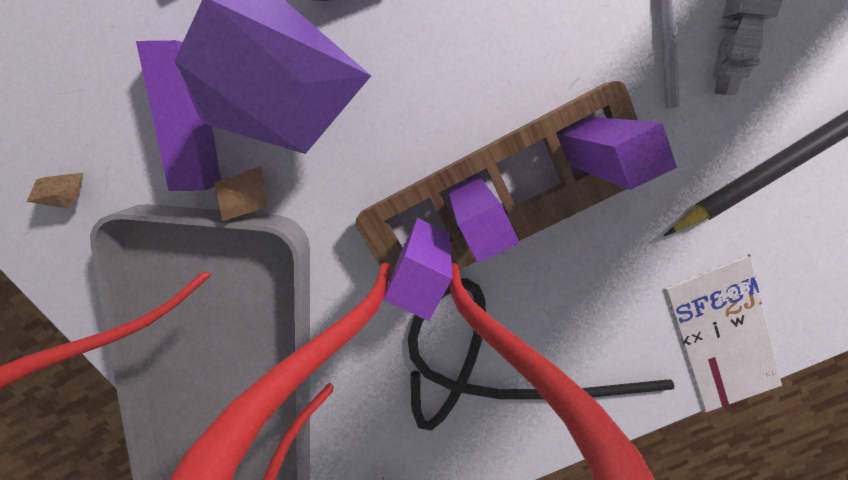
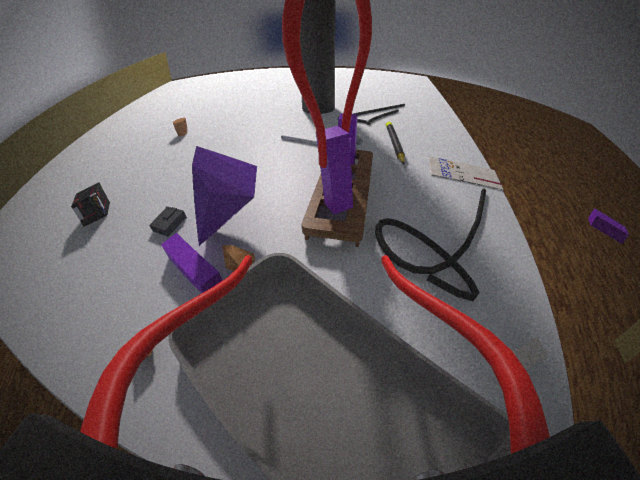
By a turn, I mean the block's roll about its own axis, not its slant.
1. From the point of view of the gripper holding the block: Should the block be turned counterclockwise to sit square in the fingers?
yes

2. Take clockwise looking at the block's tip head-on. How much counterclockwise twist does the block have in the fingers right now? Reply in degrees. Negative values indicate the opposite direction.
26

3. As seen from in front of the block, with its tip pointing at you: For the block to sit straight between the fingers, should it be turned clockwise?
yes

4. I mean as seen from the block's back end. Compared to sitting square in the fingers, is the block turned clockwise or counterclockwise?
clockwise
